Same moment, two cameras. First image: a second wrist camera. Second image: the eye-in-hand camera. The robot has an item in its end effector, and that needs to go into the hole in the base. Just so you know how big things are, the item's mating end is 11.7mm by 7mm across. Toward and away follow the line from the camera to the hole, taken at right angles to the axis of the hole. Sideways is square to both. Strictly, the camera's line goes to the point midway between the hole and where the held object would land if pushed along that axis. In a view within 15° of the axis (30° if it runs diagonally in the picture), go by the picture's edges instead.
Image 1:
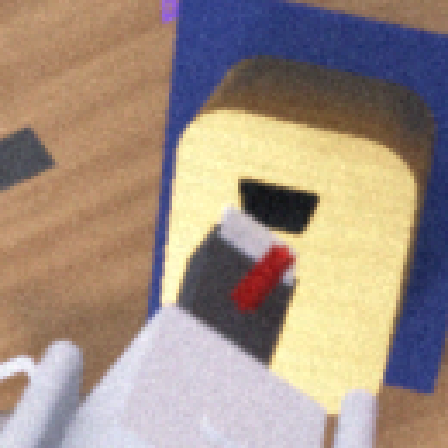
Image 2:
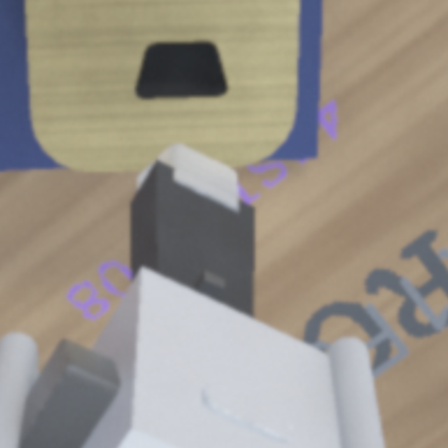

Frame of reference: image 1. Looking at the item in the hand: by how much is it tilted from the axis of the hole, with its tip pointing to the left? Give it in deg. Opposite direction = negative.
5
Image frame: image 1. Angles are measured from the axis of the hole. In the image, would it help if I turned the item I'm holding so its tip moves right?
Yes
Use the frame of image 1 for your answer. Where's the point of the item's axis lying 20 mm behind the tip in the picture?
(227, 319)
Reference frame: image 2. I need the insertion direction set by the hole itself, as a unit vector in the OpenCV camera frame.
[-0.03, -0.49, 0.87]
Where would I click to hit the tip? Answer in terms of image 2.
(192, 178)
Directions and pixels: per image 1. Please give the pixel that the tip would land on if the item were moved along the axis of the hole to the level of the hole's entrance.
(289, 171)
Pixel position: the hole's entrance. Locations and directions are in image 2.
(181, 70)
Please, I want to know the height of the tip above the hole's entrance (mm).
22.0
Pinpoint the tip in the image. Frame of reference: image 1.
(250, 246)
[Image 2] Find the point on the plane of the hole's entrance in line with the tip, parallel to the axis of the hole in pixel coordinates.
(173, 115)
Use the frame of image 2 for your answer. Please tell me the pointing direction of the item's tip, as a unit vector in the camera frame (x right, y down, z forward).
[0.08, -0.58, 0.81]
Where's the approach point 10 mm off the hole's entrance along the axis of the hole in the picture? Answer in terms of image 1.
(259, 240)
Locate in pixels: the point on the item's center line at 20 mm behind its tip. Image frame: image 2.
(192, 267)
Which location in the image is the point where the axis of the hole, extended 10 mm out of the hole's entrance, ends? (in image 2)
(190, 94)
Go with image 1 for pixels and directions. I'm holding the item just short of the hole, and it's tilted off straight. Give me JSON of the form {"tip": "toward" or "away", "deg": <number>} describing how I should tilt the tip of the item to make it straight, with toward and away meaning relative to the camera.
{"tip": "toward", "deg": 7}
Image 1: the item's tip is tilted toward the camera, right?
no
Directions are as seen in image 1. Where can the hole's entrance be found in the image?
(276, 207)
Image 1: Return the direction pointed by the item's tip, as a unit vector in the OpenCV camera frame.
[0.00, -0.35, 0.93]
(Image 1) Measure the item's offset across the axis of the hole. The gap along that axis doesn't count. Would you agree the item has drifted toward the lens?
Yes
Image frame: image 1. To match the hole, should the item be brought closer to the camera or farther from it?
Farther
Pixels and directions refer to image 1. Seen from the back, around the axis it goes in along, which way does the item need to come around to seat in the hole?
Counterclockwise
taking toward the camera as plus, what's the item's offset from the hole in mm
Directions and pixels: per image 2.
-5.7 mm
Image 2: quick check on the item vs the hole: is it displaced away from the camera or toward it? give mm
away from the camera, 5.7 mm
